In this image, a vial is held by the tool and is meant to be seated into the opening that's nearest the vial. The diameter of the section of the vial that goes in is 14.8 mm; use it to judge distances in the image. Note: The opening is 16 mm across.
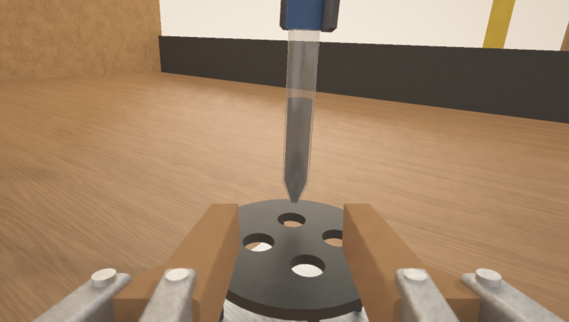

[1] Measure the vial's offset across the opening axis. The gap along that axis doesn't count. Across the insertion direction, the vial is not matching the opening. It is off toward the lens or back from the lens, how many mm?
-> Back from the lens, 3.1 mm.
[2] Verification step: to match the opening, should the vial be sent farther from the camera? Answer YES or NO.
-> NO
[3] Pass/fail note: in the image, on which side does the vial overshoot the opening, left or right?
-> Right
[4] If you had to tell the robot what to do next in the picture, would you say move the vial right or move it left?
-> I'd say move it left.
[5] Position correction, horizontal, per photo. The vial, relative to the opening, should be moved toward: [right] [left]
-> Left
